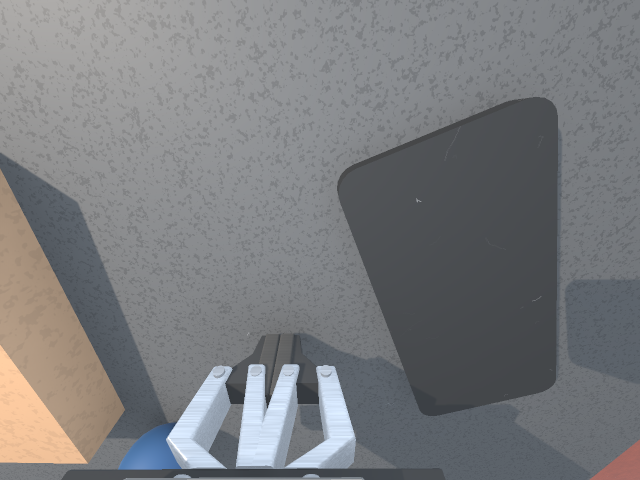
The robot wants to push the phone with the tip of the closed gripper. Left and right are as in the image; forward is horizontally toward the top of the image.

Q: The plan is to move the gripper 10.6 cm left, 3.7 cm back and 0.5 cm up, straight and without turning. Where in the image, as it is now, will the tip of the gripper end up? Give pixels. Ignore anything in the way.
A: (91, 402)

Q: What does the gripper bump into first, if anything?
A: The box

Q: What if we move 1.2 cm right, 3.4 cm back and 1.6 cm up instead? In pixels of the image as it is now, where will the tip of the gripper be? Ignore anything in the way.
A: (305, 420)

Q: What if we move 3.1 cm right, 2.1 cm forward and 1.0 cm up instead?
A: (347, 328)

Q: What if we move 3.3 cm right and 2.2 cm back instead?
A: (345, 375)

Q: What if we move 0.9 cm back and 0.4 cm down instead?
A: (283, 351)

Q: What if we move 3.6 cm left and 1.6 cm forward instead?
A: (204, 321)
